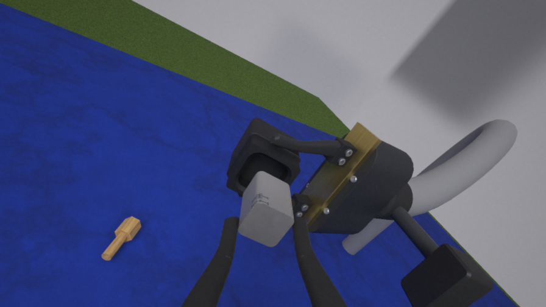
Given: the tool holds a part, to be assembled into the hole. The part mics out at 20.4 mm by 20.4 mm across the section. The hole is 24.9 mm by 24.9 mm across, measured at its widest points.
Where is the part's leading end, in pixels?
[266, 191]

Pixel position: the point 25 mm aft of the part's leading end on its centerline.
[265, 221]

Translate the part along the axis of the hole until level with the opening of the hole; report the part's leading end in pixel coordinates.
[266, 177]

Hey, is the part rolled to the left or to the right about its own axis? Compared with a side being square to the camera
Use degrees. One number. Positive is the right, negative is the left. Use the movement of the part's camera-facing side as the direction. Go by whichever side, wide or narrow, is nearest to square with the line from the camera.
30.3

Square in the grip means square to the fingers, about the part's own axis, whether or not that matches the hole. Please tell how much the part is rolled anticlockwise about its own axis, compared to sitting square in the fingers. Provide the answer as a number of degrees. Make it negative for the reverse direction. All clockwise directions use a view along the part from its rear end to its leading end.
-30.5

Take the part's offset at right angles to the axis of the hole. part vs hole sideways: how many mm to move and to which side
1.9 mm, left

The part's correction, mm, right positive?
-1.9 mm

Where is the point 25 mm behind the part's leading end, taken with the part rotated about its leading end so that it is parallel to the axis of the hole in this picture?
[265, 221]

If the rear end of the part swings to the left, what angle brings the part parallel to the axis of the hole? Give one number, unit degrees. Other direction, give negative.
0.1

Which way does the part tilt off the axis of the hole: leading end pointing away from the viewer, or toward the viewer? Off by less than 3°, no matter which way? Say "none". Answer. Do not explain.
none

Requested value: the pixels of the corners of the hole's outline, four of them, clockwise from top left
[255, 152], [291, 171], [270, 201], [234, 184]

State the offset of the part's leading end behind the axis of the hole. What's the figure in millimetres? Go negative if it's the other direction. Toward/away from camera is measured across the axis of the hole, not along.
-0.3

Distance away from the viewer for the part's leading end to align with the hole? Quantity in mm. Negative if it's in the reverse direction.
0.3

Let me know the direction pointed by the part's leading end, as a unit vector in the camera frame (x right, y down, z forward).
[-0.02, -0.43, 0.90]

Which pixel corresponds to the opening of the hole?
[262, 178]
